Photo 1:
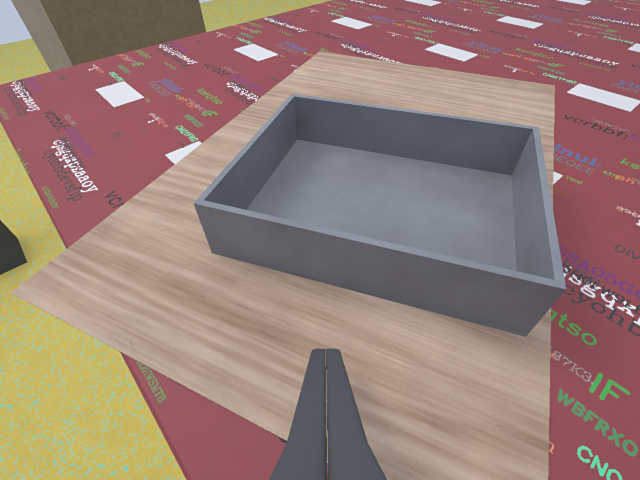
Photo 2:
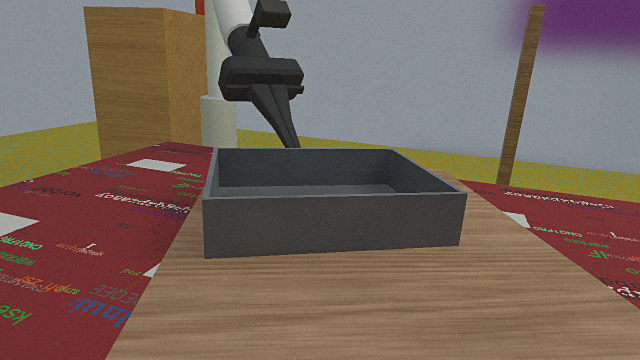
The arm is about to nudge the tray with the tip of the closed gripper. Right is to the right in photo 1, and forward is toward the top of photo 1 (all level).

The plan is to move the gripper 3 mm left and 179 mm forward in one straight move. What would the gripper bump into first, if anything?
The tray

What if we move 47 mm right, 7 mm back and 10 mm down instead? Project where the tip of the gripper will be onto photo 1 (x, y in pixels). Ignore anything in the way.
(426, 375)

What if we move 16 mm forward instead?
(325, 321)

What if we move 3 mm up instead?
(325, 349)

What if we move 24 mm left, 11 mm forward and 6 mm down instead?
(276, 336)
